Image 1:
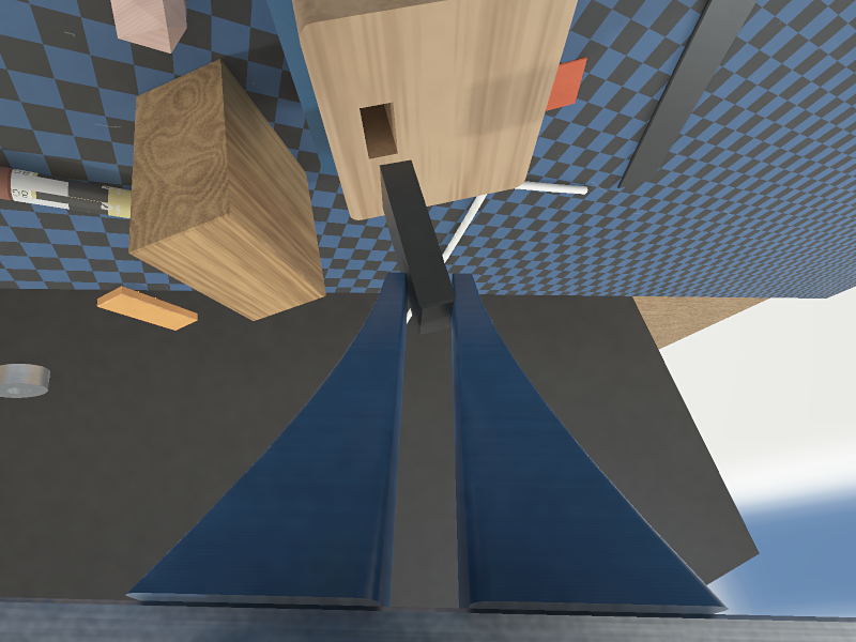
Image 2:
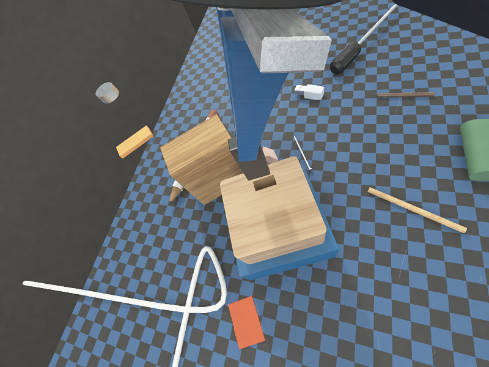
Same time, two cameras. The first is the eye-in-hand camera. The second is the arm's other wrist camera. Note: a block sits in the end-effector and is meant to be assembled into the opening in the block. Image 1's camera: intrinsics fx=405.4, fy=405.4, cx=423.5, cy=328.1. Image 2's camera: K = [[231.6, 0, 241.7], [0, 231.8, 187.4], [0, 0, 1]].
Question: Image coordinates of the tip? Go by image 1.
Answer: x=395, y=184
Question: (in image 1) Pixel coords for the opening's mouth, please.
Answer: x=380, y=132
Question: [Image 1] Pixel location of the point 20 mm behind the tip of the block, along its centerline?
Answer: x=416, y=252
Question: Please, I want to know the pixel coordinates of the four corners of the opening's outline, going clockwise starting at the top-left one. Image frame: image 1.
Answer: x=359, y=108, x=393, y=102, x=398, y=153, x=368, y=159
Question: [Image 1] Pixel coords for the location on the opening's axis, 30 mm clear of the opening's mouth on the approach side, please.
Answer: x=405, y=226
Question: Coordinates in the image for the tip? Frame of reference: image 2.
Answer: x=258, y=172
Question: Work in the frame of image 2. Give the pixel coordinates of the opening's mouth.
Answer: x=264, y=182
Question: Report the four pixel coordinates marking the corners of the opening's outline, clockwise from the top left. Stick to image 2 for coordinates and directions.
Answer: x=252, y=181, x=273, y=174, x=276, y=184, x=255, y=191
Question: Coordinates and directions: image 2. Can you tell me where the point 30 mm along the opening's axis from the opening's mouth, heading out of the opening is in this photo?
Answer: x=255, y=161
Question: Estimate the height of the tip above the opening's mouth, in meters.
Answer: 0.0165
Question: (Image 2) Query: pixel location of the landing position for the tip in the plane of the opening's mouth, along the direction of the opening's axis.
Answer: x=263, y=184
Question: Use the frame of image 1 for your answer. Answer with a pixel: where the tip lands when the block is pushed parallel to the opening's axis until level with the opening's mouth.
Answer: x=382, y=135
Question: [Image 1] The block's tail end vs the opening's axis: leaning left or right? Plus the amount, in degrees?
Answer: 1 deg right
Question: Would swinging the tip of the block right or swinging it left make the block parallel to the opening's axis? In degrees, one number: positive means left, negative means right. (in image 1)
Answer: -1
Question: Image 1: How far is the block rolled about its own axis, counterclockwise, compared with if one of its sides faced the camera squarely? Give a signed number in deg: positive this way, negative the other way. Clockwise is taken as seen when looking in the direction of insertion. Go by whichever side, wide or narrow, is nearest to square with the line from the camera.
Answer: -10
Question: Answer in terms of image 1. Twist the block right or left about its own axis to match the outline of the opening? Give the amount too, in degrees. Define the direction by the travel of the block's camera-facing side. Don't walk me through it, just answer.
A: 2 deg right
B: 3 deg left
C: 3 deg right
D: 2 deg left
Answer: B
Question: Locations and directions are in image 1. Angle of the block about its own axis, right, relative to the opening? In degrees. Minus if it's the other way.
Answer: 3
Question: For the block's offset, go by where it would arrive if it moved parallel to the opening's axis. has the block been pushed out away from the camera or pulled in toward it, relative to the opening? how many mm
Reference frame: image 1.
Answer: pushed out away from the camera, 1.2 mm
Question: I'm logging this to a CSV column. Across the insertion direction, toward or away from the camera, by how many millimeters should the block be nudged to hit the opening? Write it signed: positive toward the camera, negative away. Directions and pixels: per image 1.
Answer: 1.2
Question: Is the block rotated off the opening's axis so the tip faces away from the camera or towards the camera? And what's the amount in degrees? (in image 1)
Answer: 1 deg towards
